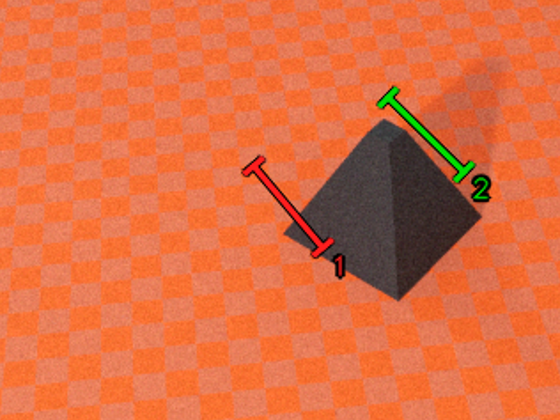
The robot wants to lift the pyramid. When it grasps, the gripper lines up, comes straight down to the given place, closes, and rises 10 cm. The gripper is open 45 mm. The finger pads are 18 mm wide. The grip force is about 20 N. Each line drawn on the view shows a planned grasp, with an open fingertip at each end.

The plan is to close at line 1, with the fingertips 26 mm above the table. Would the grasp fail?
Yes
